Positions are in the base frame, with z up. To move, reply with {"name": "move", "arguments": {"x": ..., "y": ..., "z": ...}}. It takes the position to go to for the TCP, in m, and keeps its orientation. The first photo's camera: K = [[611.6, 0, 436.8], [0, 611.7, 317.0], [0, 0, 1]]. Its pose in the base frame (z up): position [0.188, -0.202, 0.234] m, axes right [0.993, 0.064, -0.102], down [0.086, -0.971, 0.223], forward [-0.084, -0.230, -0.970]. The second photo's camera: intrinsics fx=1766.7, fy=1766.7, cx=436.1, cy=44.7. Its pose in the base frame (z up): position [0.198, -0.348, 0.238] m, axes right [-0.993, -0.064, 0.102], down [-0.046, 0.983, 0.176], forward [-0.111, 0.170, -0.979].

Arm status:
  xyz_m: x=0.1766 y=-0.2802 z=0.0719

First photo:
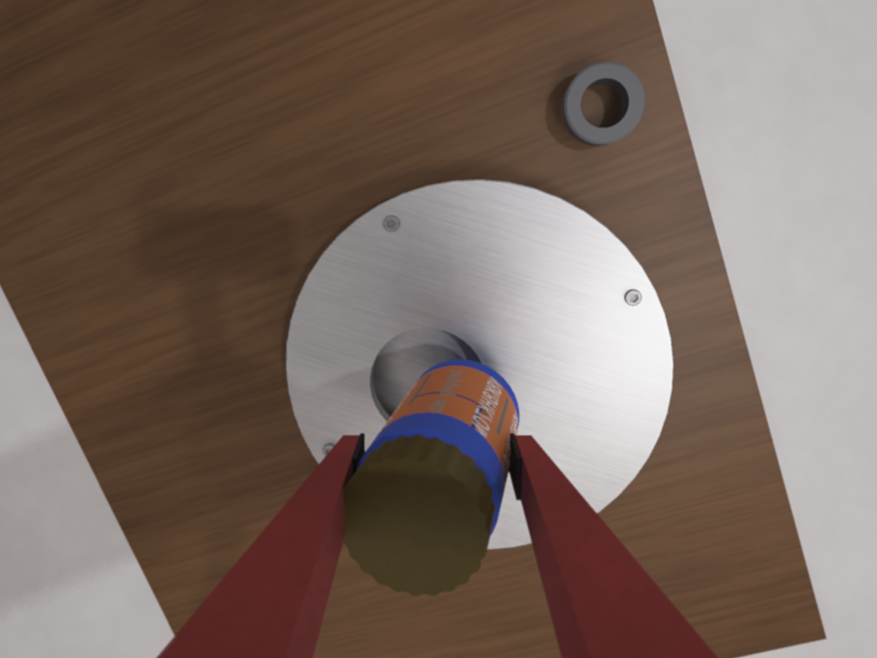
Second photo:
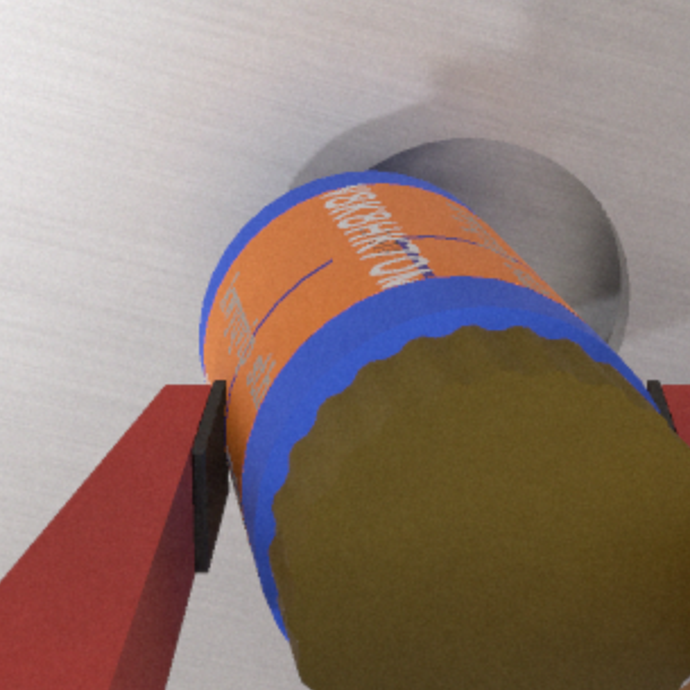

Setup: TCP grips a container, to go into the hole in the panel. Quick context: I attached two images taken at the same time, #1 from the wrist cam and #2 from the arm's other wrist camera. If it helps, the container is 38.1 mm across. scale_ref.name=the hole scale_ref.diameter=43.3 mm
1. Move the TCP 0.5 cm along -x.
{"name": "move", "arguments": {"x": 0.1716, "y": -0.2802, "z": 0.0719}}
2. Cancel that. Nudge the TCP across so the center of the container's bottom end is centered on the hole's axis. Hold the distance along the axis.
{"name": "move", "arguments": {"x": 0.1620, "y": -0.2780, "z": 0.0719}}
